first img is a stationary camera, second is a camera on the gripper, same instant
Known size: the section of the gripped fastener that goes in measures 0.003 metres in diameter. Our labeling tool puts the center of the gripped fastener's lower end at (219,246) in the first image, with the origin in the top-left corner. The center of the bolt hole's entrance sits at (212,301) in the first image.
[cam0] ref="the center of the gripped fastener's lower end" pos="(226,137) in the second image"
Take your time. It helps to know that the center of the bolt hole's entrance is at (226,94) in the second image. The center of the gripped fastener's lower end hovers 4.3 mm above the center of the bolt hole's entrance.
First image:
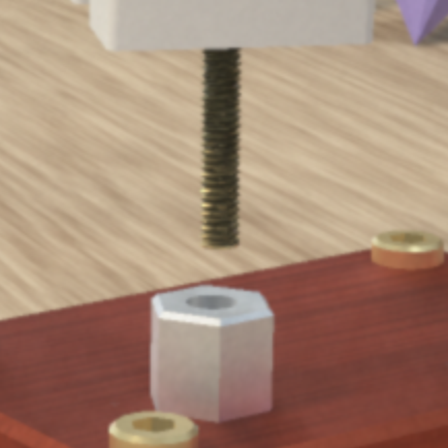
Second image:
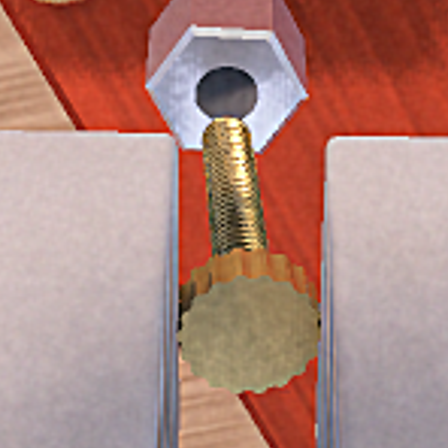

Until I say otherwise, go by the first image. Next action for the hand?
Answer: Swing the gripped fastener's rear end 4° nearer to the camera, pivoting on its leading end. Then push it straight in.
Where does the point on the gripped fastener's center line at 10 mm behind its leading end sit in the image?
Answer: (221,111)
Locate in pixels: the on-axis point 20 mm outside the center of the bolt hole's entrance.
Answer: (217,34)
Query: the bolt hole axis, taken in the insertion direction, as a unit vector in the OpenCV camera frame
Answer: [0.01, 0.95, 0.30]
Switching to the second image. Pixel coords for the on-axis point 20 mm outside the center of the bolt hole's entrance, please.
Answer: (225,285)
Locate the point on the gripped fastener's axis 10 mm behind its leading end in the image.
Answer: (237,232)
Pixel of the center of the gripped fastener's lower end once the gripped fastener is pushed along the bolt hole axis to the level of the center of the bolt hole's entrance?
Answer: (226,101)
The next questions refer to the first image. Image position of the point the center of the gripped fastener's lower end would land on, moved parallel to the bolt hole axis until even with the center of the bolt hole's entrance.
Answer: (218,301)
